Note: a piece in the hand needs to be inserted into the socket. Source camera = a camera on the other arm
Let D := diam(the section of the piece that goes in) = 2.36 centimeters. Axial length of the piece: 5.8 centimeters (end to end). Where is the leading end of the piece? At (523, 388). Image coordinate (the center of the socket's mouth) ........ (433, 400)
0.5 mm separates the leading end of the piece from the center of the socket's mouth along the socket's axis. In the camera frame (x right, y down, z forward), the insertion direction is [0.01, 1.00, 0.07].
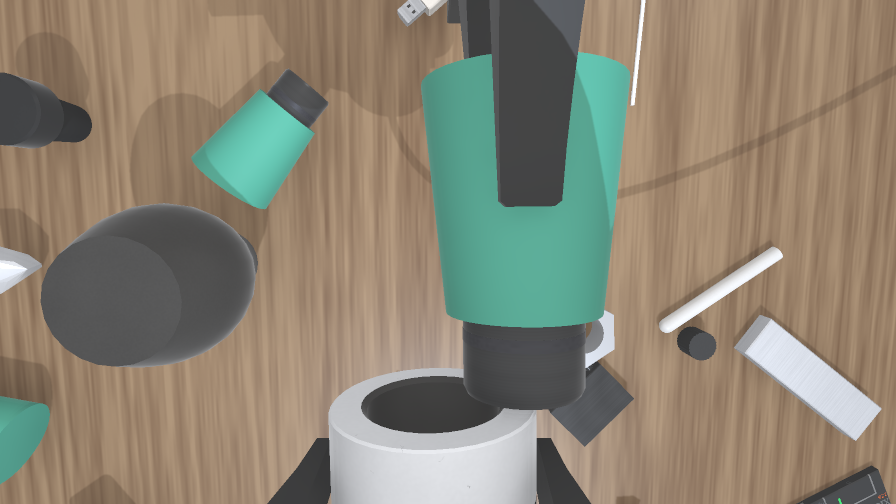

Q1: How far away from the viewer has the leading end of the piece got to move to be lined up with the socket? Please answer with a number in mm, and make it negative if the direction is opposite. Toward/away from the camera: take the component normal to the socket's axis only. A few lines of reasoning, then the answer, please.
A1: Tip at (523, 388), socket at (433, 400)
Gap along the axis ≈ 0.5 mm
Pushed straight in, it lands at (523, 390)
Its miss has a component of 10.6 px away from the viewer
Scale that way ≈ 2.0 px/mm
Offset = 10.6 / 2.0 = 5.3 mm
So: -5.3

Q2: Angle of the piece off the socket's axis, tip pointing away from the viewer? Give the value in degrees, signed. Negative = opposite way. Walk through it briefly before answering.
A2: Tip at (523, 388)
30 mm back along its center line: (522, 235)
If it were straight, that would be at (523, 235)
The difference has a component of 0.5 px away from the viewer
At about 0.56 px/mm, that's 0.5 / 0.56 = 0.9 mm
Its rear end leans asin(0.9 / 30) = 2° that way, so its tip points toward the viewer
So: -2

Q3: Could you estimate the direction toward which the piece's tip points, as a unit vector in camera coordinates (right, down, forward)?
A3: [0.01, 1.00, 0.05]
